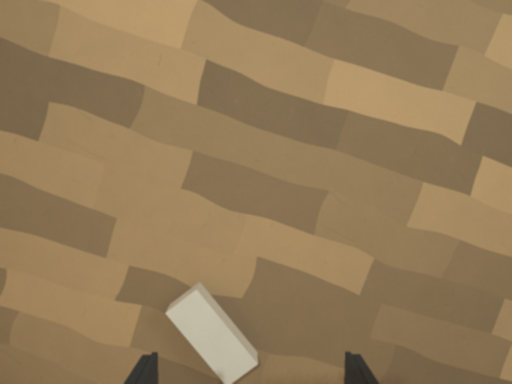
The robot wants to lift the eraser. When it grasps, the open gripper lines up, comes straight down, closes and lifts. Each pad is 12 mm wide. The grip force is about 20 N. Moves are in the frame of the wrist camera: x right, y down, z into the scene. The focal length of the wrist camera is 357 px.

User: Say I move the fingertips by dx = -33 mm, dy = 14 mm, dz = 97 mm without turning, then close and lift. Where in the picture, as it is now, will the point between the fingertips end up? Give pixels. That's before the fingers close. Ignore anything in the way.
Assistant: (196, 310)

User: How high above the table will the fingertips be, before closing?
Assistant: 5 mm

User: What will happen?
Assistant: It's held firmly, and lifts cleanly.
